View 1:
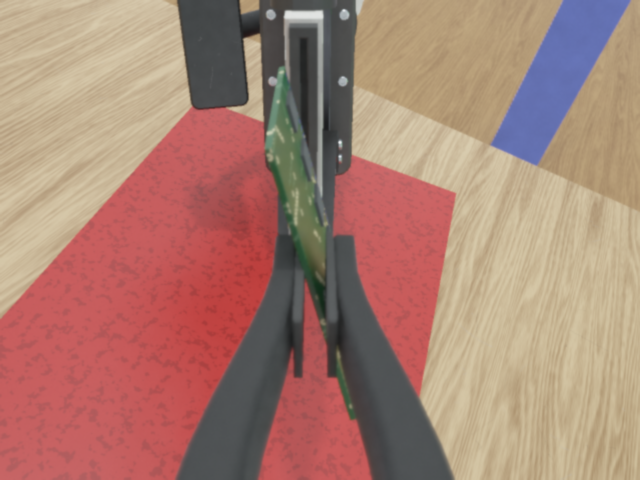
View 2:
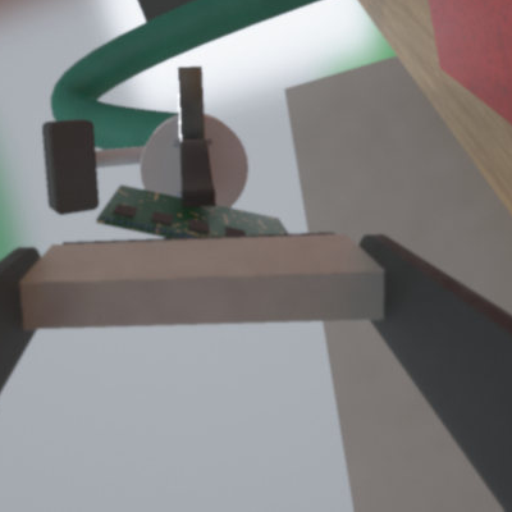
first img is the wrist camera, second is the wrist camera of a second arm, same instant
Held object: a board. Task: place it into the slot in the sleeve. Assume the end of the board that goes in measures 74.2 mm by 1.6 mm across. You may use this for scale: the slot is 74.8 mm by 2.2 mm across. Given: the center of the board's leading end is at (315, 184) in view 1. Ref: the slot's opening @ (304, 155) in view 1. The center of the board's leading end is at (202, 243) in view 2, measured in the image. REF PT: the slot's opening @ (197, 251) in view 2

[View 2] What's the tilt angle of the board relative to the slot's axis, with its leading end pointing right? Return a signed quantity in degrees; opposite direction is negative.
0.0
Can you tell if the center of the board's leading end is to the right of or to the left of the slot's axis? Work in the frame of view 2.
right
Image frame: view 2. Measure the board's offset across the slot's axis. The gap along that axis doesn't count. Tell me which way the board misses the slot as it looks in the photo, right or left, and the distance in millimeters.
Right, 1.7 millimeters
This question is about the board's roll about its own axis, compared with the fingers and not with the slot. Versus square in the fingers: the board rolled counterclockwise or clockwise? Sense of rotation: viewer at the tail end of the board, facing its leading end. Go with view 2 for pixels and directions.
counterclockwise
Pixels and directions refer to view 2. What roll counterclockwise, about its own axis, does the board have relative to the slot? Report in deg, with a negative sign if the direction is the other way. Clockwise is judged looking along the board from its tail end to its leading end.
14.6
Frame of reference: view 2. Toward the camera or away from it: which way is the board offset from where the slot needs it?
Away
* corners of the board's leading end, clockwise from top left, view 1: (280, 72), (286, 71), (345, 280), (340, 281)
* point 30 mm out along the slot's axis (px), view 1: (302, 194)
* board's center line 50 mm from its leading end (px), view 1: (315, 271)
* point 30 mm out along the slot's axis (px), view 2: (196, 225)
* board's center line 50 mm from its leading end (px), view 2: (199, 209)
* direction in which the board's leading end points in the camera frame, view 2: [-0.05, 0.15, -0.99]
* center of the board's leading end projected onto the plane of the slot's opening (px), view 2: (203, 262)
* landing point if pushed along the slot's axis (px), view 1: (315, 160)
